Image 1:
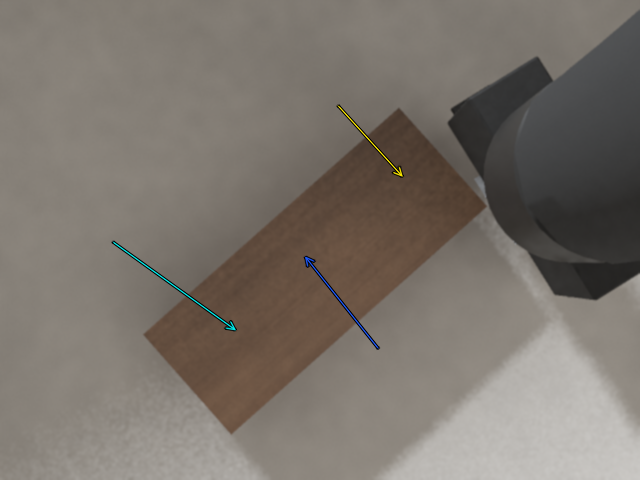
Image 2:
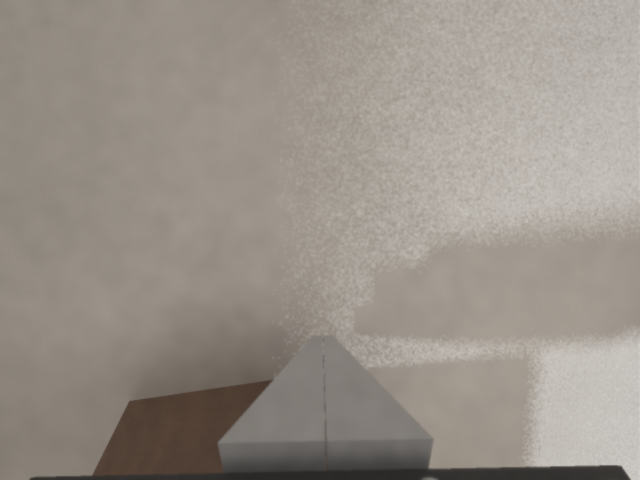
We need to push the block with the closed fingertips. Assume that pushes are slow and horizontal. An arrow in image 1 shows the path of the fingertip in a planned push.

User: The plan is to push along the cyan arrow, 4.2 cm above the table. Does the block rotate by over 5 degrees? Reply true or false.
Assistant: true
